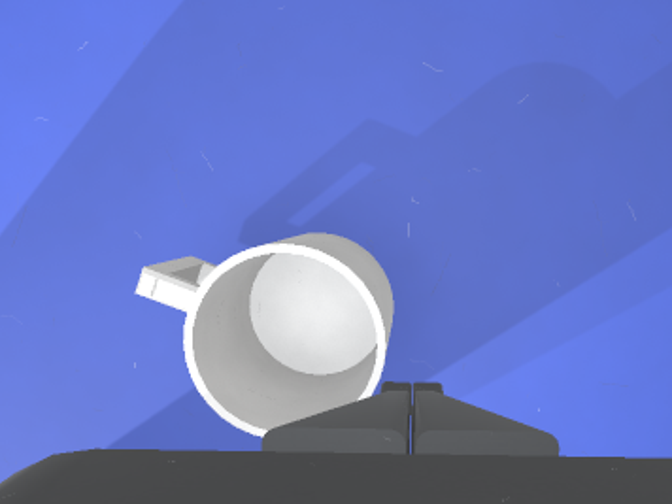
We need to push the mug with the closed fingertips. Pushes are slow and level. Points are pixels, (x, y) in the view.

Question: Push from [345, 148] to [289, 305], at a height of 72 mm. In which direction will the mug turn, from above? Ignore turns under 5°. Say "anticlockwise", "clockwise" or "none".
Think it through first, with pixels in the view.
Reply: In the view, it goes mostly down.
The center of mass is at [296, 315]. Projected to the push's height, it's at [278, 332].
The push's line passes through the center of mass.
Pushing down, through the center of mass, slides it with almost no turn.
Answer: none
